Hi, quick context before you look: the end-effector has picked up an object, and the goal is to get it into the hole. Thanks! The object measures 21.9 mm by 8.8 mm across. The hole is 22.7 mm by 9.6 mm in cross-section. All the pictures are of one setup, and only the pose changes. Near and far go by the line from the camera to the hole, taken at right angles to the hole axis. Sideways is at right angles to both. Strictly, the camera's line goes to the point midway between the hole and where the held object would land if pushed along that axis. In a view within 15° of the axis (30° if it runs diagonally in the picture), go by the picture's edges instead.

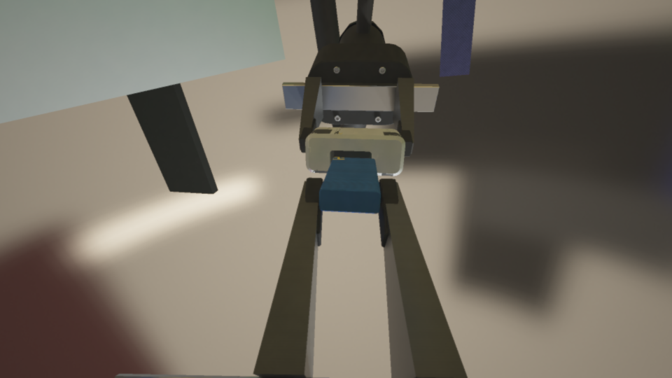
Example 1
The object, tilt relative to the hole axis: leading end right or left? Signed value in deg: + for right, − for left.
0
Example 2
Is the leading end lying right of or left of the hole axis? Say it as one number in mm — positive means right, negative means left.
2
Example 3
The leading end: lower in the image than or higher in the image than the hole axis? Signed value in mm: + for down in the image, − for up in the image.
1
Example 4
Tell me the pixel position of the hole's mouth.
(350, 159)
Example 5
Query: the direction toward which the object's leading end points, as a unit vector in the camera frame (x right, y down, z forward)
[0.10, -0.34, 0.93]
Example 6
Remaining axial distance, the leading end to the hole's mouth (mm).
Unclear from nearly end-on: roughly 0 to 17 mm. A look from the side would settle it.

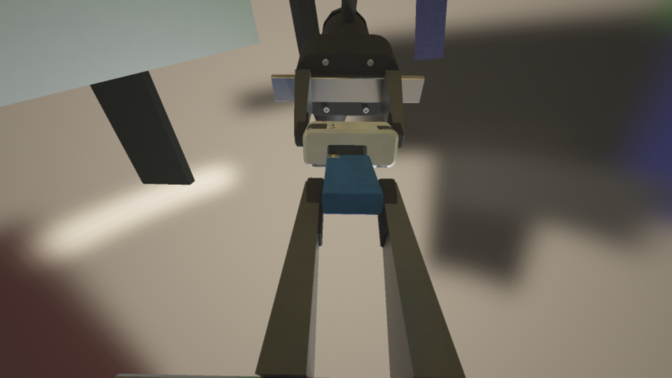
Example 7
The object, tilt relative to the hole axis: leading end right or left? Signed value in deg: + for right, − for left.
0
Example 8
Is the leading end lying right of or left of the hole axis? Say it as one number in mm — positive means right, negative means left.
0
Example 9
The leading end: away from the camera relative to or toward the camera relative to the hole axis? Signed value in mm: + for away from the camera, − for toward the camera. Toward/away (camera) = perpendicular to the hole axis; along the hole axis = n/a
0
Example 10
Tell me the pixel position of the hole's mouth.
(347, 153)
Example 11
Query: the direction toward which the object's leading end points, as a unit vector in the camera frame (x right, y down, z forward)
[0.01, -0.39, 0.92]
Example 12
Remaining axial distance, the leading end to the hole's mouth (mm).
18 mm

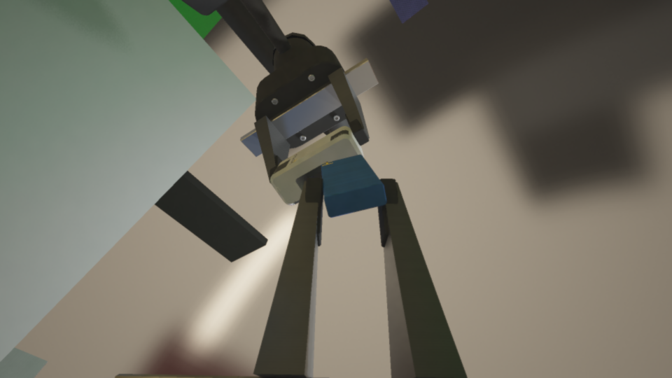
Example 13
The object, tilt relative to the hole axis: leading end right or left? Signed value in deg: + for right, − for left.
-5
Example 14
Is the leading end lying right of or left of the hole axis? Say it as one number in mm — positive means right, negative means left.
14
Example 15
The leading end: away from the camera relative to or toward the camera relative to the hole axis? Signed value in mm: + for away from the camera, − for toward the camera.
-12
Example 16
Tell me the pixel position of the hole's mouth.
(315, 177)
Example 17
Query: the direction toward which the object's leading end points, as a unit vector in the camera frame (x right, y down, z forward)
[-0.06, -0.33, 0.94]
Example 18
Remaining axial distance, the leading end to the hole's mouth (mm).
12 mm

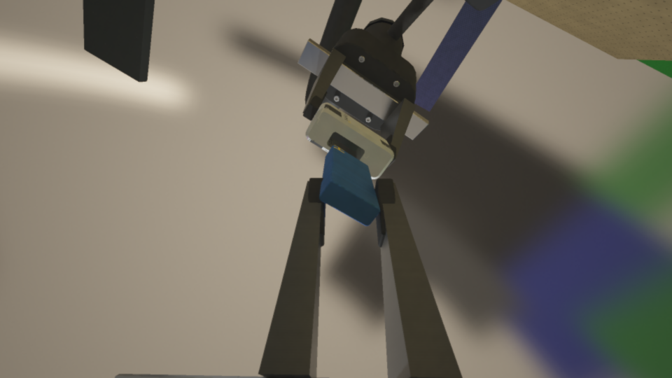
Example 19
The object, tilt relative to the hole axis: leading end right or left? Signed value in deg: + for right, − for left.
0
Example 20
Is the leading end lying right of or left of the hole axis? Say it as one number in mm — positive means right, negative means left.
0
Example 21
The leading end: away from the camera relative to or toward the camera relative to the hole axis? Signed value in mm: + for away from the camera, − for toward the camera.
0
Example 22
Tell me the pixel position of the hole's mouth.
(345, 147)
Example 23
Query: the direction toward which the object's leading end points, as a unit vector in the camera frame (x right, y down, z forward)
[0.02, -0.41, 0.91]
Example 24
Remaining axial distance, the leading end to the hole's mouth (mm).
28 mm

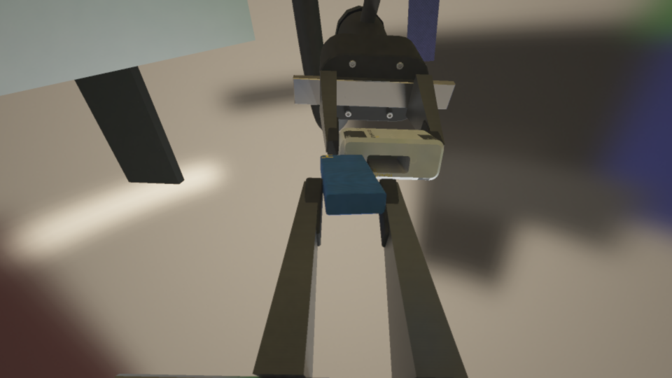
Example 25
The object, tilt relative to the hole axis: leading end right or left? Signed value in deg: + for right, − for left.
-3
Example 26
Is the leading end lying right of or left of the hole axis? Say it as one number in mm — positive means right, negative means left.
-22
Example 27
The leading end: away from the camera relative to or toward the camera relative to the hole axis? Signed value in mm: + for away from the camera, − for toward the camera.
-11
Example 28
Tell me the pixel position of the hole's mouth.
(388, 164)
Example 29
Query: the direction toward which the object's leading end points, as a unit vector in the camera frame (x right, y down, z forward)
[-0.08, -0.40, 0.91]
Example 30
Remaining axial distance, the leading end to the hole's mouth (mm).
3 mm

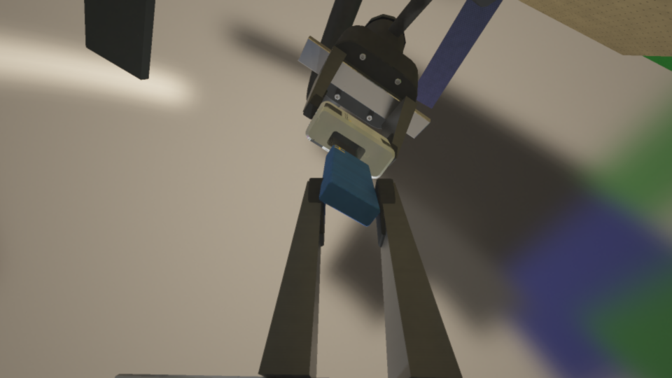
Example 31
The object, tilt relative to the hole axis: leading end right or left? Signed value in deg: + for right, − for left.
0
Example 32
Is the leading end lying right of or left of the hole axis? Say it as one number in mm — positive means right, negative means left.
0
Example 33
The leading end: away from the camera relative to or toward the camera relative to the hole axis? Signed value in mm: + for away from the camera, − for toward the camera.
0
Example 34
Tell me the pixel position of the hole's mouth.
(346, 146)
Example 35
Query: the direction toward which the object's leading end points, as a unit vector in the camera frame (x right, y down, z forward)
[0.03, -0.42, 0.91]
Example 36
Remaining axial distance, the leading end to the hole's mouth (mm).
27 mm

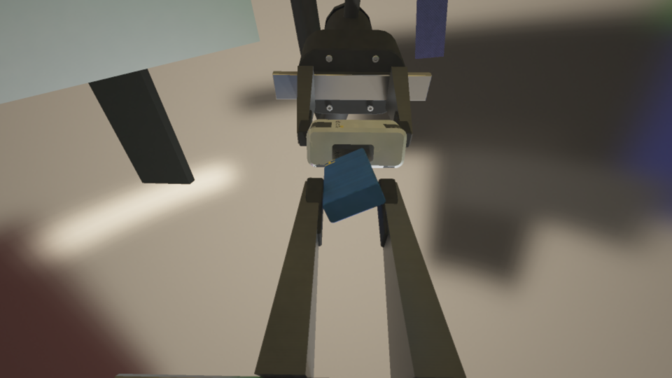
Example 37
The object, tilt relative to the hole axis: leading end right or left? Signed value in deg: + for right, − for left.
-2
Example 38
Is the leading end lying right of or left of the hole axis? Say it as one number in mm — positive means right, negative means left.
-4
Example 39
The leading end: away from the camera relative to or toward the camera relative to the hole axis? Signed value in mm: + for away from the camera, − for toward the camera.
2
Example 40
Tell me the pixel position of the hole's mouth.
(352, 153)
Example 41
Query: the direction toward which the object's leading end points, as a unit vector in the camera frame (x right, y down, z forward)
[-0.02, -0.39, 0.92]
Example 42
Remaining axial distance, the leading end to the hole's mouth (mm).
11 mm

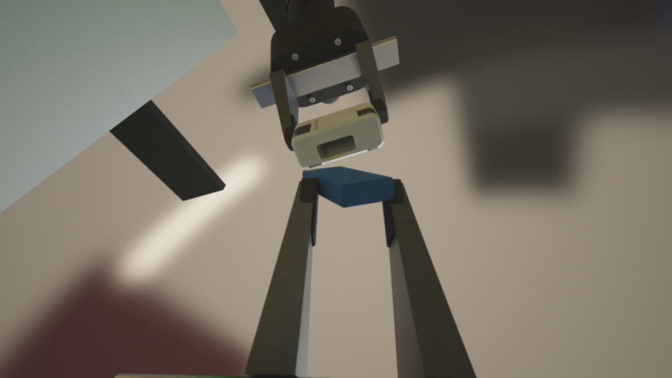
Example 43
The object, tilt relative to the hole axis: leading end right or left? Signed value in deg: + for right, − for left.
-21
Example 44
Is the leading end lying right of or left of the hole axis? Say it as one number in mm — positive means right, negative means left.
-8
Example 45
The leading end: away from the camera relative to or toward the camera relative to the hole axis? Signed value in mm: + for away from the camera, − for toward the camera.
3
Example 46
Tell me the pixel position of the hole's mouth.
(336, 147)
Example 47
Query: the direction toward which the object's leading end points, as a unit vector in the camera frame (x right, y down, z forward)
[-0.38, -0.16, 0.91]
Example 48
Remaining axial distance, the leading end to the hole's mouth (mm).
30 mm
